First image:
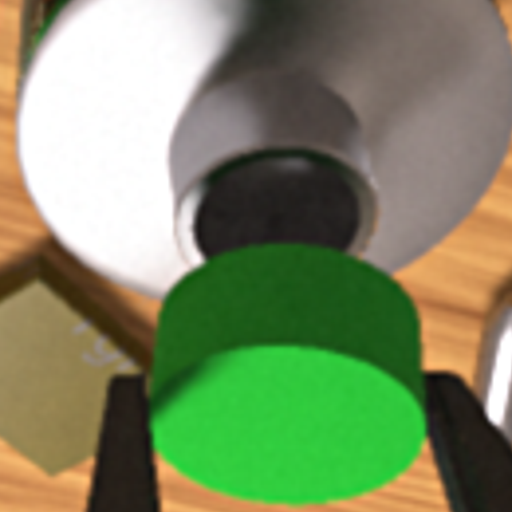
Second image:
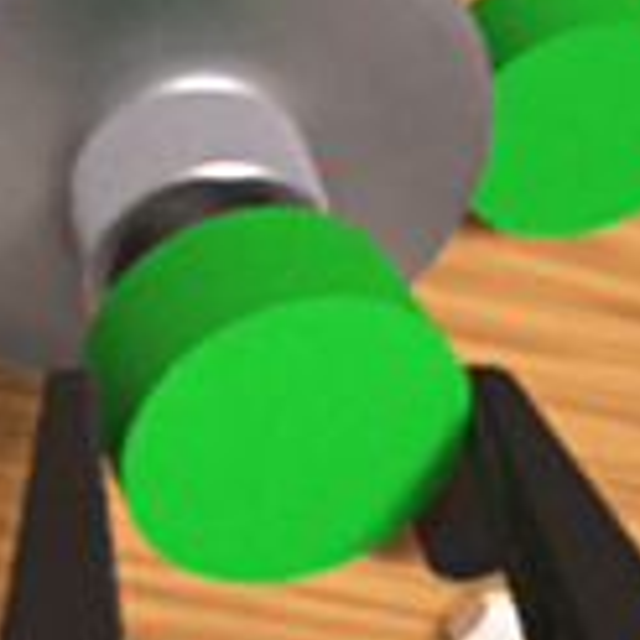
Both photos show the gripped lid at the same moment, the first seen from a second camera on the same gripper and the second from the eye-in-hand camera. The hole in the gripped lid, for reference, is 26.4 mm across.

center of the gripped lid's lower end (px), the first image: x=287, y=330
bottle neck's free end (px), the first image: x=275, y=224
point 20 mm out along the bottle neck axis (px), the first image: x=293, y=338
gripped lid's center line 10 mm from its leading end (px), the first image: x=284, y=397
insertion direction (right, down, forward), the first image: [0.03, -0.71, 0.71]
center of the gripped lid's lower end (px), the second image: x=242, y=349
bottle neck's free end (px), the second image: x=212, y=273
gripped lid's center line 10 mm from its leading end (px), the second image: x=278, y=414
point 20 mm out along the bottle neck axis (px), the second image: x=251, y=411
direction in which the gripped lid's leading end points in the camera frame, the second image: [-0.18, -0.55, 0.82]
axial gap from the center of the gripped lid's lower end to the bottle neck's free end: 15.2 mm
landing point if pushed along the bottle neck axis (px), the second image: x=212, y=246
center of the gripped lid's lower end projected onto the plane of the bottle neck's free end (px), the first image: x=274, y=244
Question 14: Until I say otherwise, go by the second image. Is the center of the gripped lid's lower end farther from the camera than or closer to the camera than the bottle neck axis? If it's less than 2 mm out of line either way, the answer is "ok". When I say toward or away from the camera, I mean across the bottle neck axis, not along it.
closer
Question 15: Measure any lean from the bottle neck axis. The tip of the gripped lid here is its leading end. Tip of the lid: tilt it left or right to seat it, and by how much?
Right by 8°
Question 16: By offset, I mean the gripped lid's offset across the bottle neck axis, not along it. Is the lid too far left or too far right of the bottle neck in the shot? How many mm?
Right, 0.8 mm
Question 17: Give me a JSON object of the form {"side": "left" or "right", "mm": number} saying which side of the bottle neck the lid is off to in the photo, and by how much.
{"side": "right", "mm": 0.8}
